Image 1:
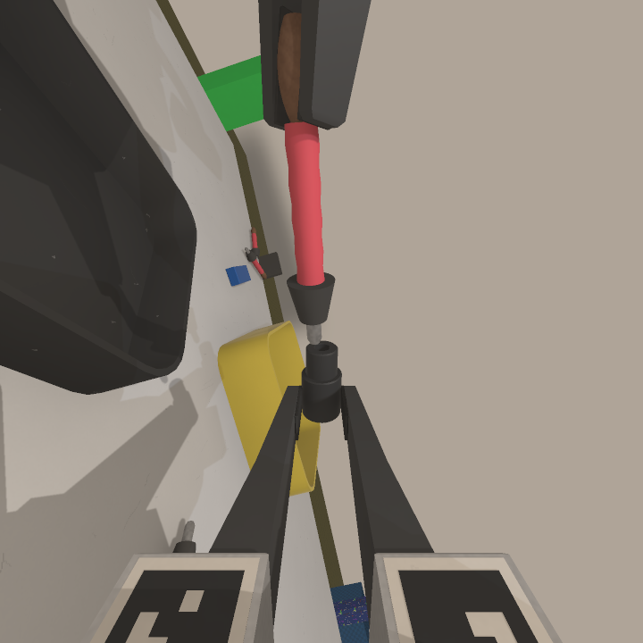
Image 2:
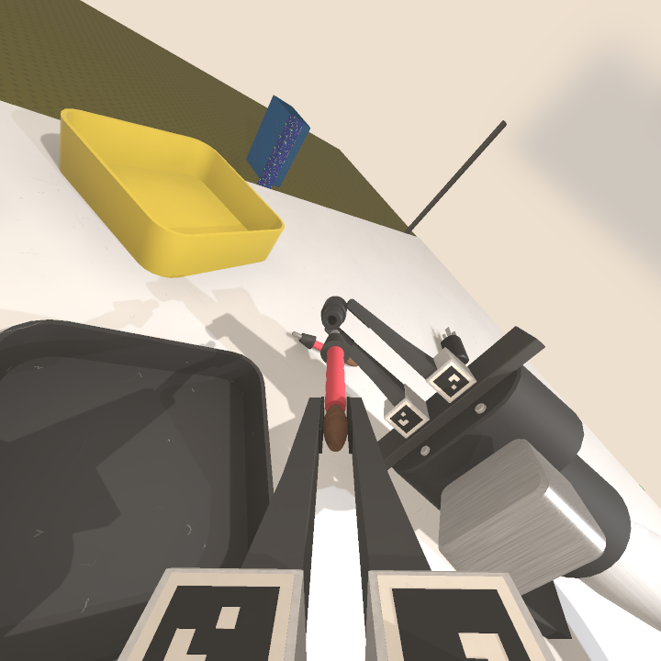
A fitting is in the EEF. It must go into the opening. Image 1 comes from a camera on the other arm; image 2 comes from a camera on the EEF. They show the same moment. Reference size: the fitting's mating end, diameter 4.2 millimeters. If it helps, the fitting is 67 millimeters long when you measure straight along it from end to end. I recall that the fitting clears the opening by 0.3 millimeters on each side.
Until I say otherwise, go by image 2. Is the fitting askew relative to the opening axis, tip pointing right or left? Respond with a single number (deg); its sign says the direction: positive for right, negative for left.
-6
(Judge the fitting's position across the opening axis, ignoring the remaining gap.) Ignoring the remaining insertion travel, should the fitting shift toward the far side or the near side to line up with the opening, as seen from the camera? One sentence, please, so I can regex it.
It should shift toward the near side.
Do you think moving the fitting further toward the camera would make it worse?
No
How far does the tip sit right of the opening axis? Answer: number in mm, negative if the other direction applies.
3.1
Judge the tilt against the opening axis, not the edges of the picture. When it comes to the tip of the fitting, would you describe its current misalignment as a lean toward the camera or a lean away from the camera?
Toward
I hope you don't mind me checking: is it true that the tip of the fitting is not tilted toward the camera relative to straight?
No
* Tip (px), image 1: [314, 342]
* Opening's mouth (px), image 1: [321, 347]
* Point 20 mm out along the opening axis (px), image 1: [322, 283]
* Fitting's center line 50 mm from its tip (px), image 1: [301, 134]
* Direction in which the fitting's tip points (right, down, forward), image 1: [0.04, 0.86, 0.51]
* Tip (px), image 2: [335, 332]
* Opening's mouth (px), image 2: [331, 320]
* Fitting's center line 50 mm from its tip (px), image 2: [335, 404]
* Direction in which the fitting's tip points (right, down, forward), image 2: [0.01, -0.46, 0.89]
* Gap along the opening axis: 3.9 mm
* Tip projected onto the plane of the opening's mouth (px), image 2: [336, 329]
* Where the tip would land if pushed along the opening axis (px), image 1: [314, 354]
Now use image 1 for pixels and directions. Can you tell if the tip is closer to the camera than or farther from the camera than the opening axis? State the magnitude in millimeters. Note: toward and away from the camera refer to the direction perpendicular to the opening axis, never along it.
Closer, 4.5 mm
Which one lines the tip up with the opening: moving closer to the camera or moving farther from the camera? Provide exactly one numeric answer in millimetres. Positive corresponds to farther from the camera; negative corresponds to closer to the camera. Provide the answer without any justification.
4.5
